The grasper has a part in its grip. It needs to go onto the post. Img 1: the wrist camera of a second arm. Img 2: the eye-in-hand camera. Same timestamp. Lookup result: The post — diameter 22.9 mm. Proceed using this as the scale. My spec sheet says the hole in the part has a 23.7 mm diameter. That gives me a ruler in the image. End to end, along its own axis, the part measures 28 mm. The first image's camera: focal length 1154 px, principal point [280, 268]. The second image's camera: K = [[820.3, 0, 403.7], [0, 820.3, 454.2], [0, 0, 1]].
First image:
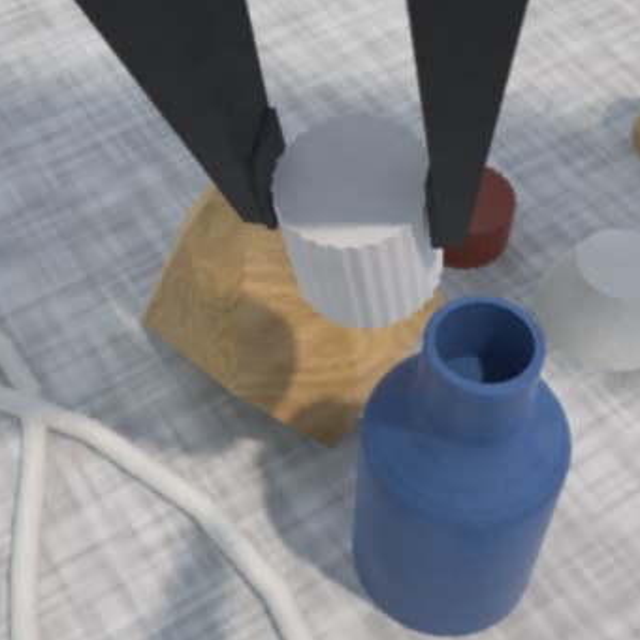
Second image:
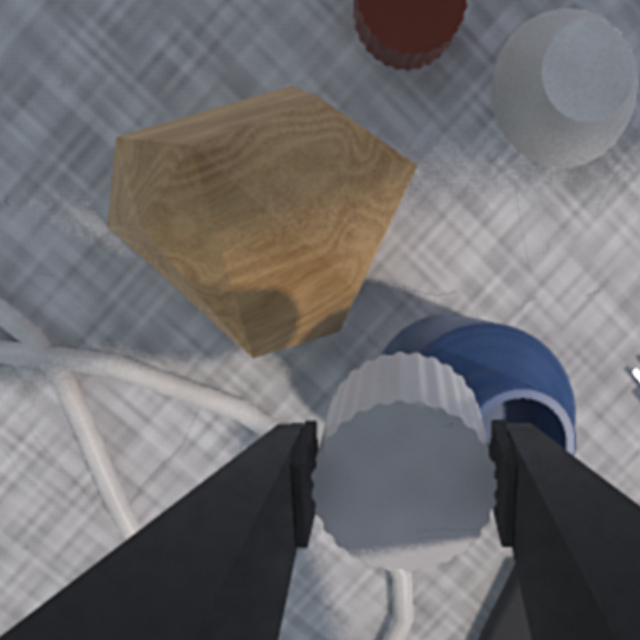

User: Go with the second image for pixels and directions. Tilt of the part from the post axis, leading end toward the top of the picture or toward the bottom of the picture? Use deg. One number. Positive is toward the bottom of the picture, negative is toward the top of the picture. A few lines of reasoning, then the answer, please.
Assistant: Leading end at [404, 427]
20 mm back along its center line: [404, 468]
If it were straight, that would be at [418, 448]
The difference has a component of 20.5 px toward the bottom of the picture
At about 6.24 px/mm, that's 20.5 / 6.24 = 3.3 mm
Its rear end leans asin(3.3 / 20) = 9° that way, so its leading end points toward the top of the picture
Answer: -9
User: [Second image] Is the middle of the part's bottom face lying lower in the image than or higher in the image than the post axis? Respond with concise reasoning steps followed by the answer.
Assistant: Leading end at [404, 427], post at [520, 445]
Gap along the axis ≈ 9.1 mm
Pushed straight on, it lands at [398, 418]
Its miss has a component of 28.9 px toward the top of the picture
Scale that way ≈ 5.1 px/mm
Offset = 28.9 / 5.1 = 5.7 mm
Answer: Higher
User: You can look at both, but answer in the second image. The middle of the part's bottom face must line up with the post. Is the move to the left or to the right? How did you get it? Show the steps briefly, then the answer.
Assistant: Leading end at [404, 427], post at [520, 445]
Gap along the axis ≈ 9.1 mm
Pushed straight on, it lands at [398, 418]
Its miss has a component of 121.7 px to the left
Scale that way ≈ 5.11 px/mm
Offset = 121.7 / 5.11 = 23.8 mm
Answer: Right
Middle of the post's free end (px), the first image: [484, 342]
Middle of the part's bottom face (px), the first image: [368, 264]
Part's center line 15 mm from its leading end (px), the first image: [360, 221]
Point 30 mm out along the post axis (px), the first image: [506, 238]
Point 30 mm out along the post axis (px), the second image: [566, 481]
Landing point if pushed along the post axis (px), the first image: [366, 293]
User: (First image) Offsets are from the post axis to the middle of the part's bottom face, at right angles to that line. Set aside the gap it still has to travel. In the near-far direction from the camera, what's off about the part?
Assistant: It's too far from the camera.
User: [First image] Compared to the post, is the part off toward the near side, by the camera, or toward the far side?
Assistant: Toward the far side, 7.5 mm.
